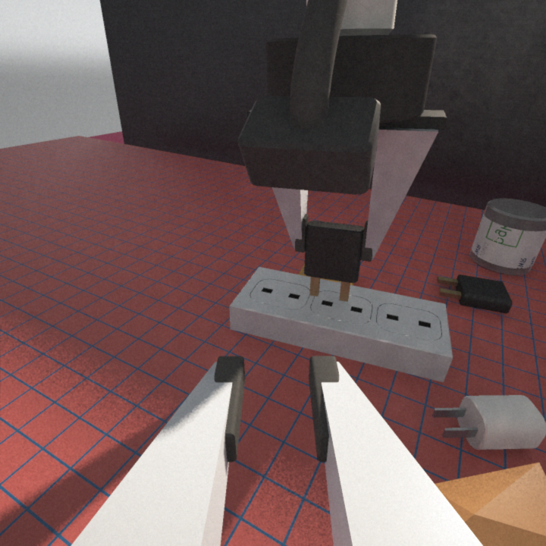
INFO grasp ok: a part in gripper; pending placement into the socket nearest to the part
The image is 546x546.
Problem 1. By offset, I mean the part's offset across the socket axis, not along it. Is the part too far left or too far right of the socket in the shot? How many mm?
Left, 10.3 mm

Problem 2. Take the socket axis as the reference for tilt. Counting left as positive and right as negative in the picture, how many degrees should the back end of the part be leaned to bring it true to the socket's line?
-2.2°

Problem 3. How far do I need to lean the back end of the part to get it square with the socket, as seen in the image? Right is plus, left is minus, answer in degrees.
2.2°

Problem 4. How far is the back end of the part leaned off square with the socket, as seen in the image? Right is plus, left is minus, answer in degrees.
-2.2°

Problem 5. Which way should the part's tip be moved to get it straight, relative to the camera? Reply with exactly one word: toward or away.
away

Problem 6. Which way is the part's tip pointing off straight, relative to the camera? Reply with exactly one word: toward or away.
toward
